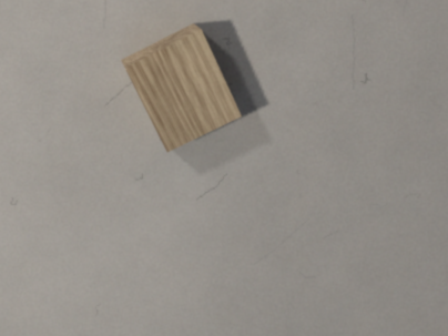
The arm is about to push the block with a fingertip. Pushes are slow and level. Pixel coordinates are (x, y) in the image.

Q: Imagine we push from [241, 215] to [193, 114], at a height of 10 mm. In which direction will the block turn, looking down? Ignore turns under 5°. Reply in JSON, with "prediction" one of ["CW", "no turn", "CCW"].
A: {"prediction": "no turn"}
